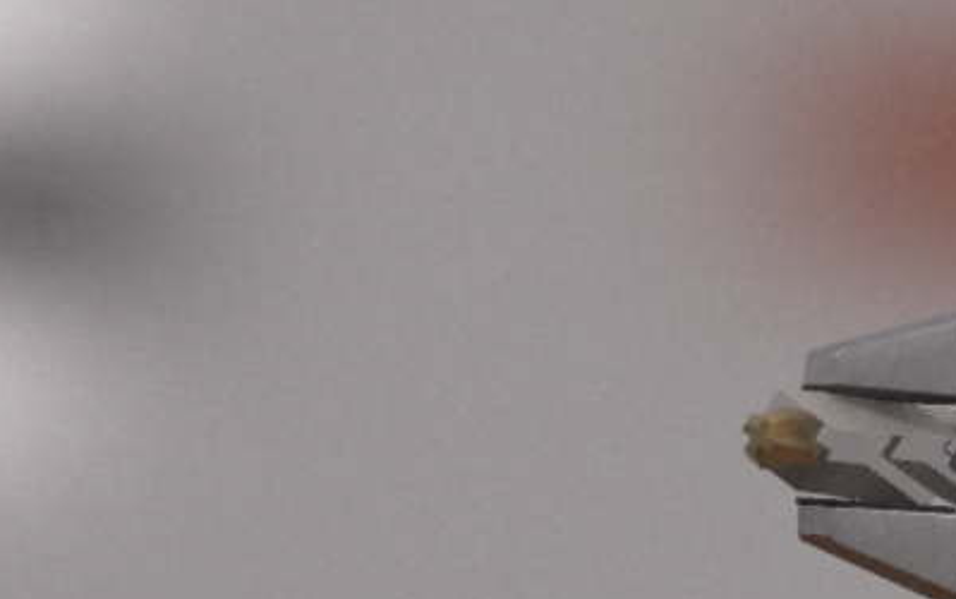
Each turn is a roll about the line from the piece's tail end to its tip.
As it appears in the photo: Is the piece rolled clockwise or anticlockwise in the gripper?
clockwise
